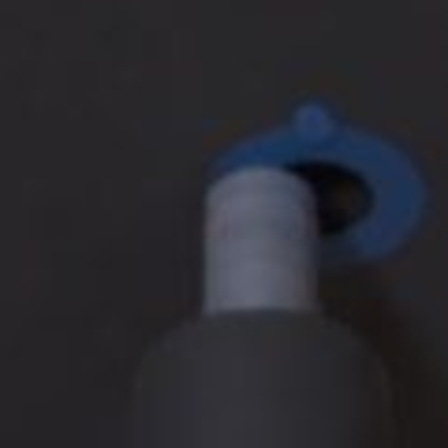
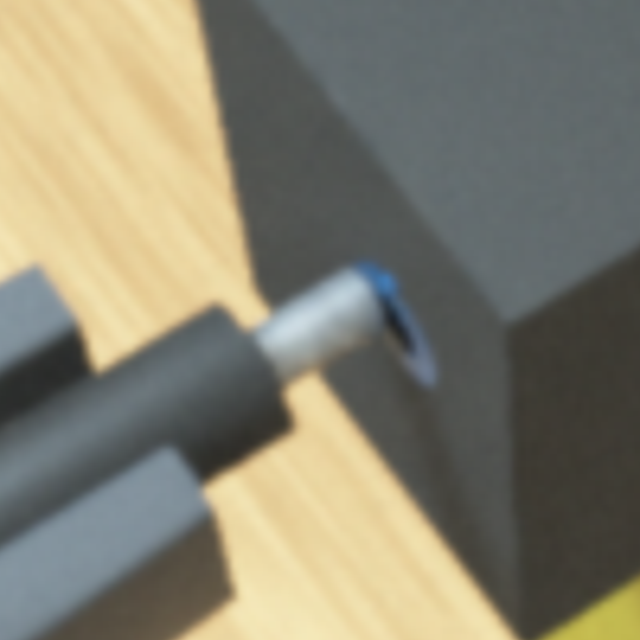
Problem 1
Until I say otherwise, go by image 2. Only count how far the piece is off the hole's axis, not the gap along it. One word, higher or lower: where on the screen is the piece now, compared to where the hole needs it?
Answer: higher
